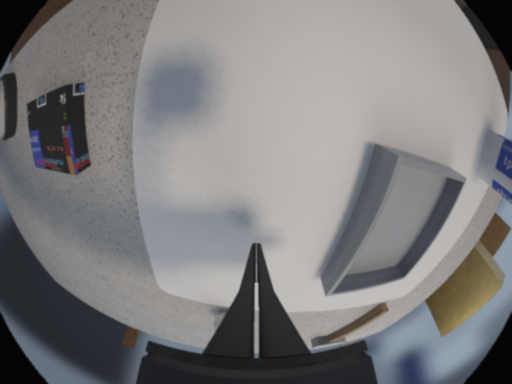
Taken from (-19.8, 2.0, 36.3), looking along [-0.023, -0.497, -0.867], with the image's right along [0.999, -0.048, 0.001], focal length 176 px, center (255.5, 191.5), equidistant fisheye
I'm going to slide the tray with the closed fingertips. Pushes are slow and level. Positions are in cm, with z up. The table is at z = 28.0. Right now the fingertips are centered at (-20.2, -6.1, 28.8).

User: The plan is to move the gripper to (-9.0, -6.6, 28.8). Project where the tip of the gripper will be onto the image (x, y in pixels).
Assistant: (396, 232)

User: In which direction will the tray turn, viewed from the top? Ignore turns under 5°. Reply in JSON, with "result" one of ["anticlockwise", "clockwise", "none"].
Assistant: {"result": "none"}
